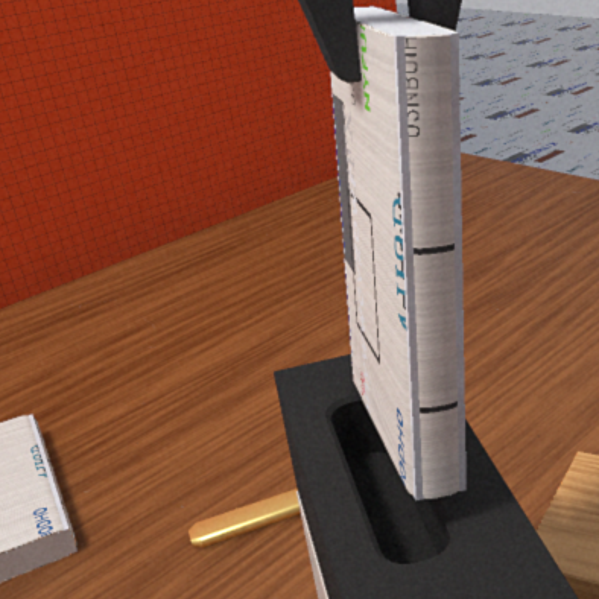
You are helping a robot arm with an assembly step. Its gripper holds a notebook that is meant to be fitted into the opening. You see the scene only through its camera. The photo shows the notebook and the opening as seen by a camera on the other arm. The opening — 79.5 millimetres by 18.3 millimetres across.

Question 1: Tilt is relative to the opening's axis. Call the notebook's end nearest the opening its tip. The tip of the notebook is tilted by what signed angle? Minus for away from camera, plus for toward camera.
+4°
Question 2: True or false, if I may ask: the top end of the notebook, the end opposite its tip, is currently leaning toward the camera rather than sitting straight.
False
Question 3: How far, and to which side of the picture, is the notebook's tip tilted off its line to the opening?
4° to the left
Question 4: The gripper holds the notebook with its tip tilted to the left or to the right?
The tip is tilted to the left.
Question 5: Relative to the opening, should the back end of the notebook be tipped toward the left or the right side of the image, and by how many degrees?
Toward the left side, 4 degrees
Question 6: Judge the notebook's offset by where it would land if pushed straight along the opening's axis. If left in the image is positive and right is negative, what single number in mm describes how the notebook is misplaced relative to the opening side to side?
-7.2 mm
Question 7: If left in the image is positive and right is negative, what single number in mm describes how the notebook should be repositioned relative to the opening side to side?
+7.2 mm
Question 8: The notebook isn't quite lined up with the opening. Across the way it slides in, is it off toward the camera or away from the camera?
away
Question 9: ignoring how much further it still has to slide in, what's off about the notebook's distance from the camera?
it's too far
